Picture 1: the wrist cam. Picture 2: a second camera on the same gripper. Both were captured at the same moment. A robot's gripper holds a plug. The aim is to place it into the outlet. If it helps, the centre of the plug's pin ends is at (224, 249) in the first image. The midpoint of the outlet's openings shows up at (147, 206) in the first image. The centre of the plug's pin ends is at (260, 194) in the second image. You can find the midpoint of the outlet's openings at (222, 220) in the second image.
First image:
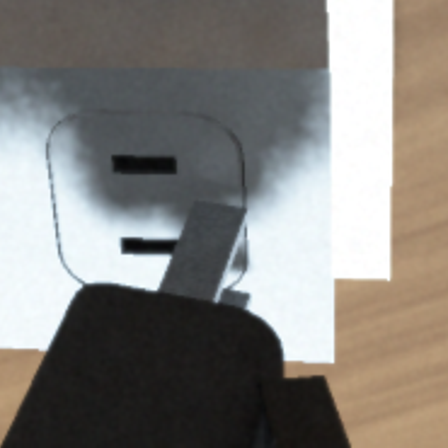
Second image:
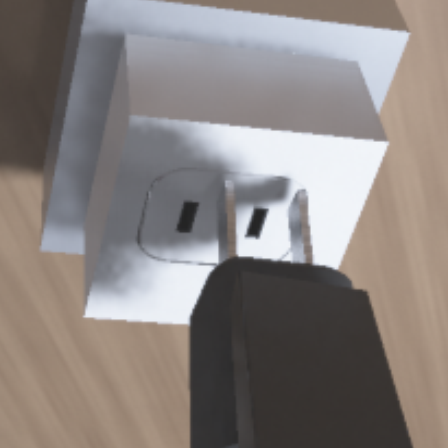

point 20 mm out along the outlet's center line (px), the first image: (133, 330)
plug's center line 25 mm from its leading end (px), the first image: (166, 403)
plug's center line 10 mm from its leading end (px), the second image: (264, 244)
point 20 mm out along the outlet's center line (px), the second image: (236, 309)
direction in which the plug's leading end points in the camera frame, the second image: [0.00, -0.69, 0.72]
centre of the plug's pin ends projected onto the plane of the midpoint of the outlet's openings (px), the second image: (259, 185)
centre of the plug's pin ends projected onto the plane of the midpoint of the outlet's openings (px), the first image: (224, 237)
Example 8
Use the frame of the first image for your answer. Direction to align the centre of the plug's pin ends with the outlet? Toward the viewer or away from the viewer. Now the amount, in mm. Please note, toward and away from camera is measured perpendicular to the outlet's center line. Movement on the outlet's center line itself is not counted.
toward, 4 mm
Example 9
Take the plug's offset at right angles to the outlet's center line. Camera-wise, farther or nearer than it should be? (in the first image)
Farther
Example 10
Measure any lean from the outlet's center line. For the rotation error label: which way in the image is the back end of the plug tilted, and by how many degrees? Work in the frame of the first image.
Left, 12°
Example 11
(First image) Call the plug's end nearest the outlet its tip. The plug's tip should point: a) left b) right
a
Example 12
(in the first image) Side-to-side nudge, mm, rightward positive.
-9 mm
